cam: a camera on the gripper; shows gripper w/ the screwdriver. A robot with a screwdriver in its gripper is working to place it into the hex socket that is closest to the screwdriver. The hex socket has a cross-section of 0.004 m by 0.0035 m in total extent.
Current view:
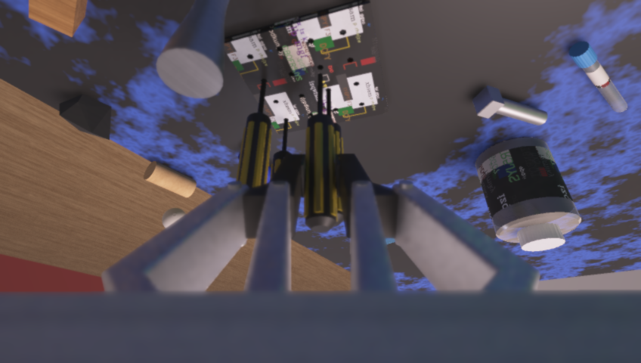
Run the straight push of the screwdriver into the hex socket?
No. Turn the screwdriver 16° anticlockwise, as seen from its rear end. Then push it straight in.
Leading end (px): (320, 74)
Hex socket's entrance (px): (320, 67)
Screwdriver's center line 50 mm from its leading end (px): (320, 138)
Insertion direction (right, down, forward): [0.00, -0.85, 0.52]
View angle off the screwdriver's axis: 41°
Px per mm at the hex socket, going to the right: 1.6
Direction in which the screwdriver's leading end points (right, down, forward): [0.00, -0.85, 0.52]
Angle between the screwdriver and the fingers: 41°
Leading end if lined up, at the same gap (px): (320, 75)
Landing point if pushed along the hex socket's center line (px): (320, 67)
